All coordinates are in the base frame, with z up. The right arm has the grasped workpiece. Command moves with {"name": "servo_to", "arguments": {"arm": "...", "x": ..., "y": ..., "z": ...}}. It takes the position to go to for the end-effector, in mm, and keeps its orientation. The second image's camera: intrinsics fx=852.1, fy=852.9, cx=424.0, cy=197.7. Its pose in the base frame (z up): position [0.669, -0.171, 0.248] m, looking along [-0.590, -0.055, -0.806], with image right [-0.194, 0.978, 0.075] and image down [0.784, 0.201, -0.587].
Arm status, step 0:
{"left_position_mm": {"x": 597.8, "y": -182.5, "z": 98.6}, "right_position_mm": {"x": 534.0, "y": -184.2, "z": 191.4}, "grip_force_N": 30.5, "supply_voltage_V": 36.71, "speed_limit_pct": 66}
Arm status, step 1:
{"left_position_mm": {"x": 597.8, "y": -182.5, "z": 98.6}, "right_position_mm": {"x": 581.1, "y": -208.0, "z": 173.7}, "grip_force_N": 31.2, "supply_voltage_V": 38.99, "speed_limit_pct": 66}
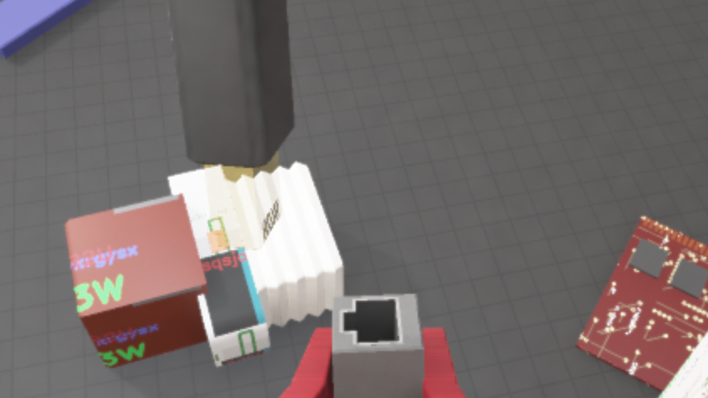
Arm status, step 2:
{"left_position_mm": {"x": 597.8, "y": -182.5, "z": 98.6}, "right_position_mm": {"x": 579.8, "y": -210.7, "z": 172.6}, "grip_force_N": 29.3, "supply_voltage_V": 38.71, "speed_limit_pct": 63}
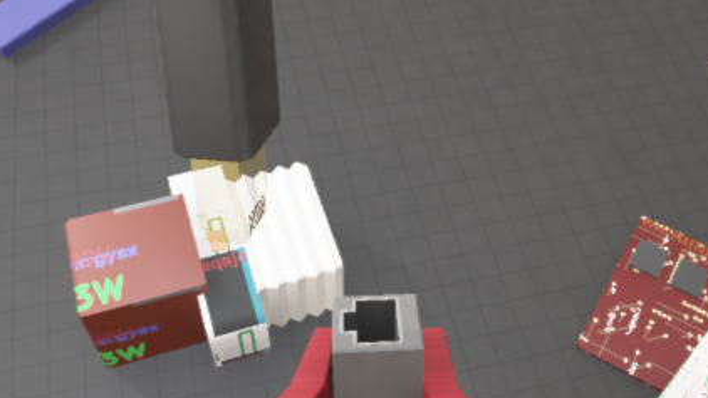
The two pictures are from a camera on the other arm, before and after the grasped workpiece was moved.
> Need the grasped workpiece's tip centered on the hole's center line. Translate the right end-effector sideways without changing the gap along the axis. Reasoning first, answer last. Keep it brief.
Now at {"x": 579.8, "y": -210.7, "z": 172.6}
Move by {"x": -5.9, "y": 20.9, "z": 0.5}
x: 579.8 - 5.9 = 573.9
y: -210.7 + 20.9 = -189.8
z: 172.6 + 0.5 = 173.1
Final answer: {"name": "servo_to", "arguments": {"arm": "right", "x": 573.9, "y": -189.8, "z": 173.1}}
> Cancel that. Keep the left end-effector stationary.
{"name": "servo_to", "arguments": {"arm": "left", "x": 597.8, "y": -182.5, "z": 98.6}}
